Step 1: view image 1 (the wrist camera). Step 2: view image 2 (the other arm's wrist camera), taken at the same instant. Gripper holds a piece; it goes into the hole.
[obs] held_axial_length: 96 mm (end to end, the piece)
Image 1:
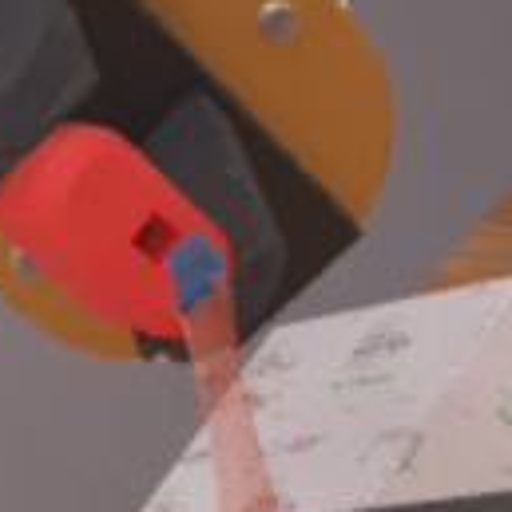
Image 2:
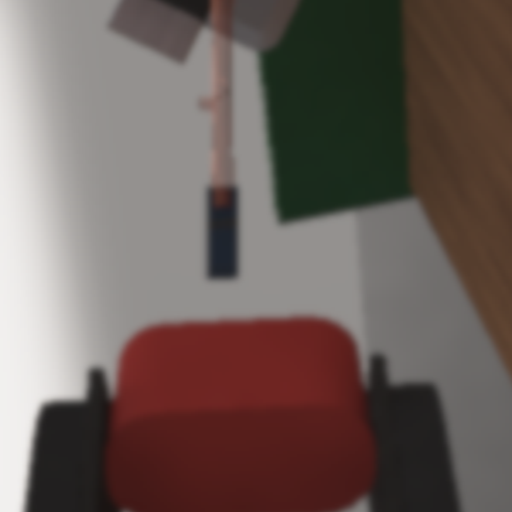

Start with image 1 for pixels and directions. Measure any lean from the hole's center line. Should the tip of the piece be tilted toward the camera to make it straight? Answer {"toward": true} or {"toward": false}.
{"toward": true}

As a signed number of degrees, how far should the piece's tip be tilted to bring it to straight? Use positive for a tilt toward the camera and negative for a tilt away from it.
+15°

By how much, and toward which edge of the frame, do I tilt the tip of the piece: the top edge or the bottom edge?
29° toward the bottom edge

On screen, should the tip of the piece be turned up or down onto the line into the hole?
down

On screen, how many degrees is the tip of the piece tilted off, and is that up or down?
29°, up

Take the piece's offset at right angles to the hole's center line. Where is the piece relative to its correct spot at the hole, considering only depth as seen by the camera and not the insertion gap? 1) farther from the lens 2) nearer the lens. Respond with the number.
2

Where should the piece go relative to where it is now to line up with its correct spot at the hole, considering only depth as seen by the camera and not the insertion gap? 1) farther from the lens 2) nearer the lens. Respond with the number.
1

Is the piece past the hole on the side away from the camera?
No
